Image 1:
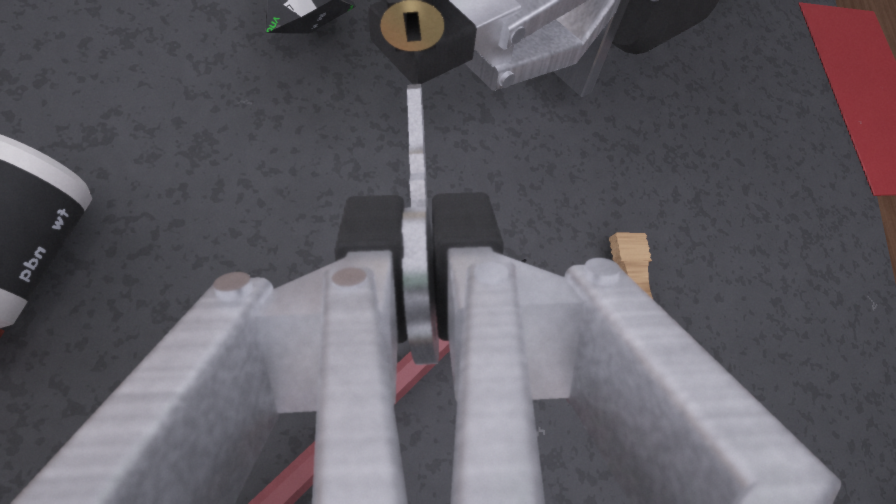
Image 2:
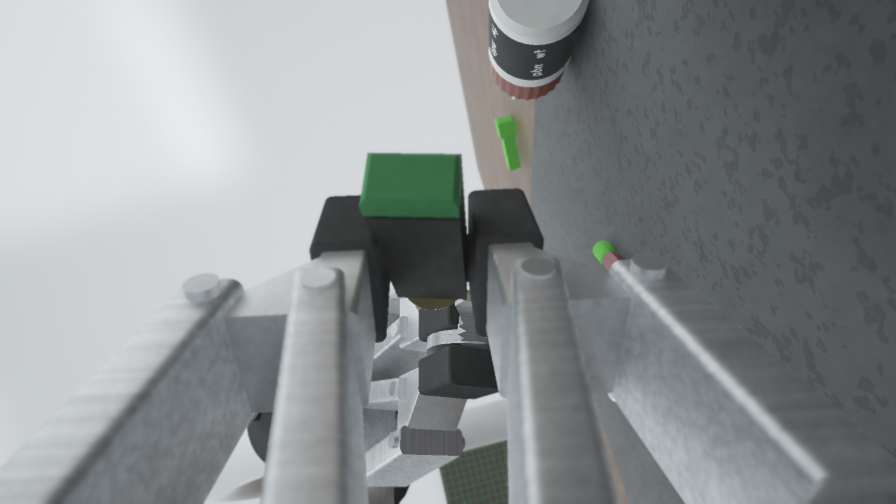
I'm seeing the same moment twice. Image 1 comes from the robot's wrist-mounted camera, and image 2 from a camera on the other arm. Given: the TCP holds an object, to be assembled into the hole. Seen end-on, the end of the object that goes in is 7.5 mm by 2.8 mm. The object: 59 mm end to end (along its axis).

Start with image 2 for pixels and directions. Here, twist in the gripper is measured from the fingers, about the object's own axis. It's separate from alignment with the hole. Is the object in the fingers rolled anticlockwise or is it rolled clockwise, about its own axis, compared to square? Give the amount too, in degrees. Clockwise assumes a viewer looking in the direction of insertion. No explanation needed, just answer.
5 deg anticlockwise
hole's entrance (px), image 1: [412, 27]
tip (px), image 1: [414, 88]
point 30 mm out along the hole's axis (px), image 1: [417, 144]
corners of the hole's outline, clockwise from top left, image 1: [402, 12], [418, 11], [421, 40], [407, 41]
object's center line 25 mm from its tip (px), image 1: [418, 187]
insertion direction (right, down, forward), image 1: [-0.06, -0.91, 0.41]
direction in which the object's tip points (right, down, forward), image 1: [-0.06, -0.91, 0.41]
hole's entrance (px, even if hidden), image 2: [433, 278]
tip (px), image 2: [468, 295]
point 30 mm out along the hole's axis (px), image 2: [444, 323]
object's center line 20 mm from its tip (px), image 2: [471, 323]
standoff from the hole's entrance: 10.5 mm
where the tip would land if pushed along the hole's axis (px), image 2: [467, 276]
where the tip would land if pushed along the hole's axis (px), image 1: [413, 51]
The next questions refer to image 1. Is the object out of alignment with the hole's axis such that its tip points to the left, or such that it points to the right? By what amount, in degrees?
0 deg
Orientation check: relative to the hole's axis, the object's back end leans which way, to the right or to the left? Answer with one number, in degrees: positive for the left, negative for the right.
0
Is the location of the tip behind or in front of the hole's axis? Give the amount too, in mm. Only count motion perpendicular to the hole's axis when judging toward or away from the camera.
6.8 mm behind
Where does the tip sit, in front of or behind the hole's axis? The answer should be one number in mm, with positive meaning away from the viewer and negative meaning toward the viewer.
6.8
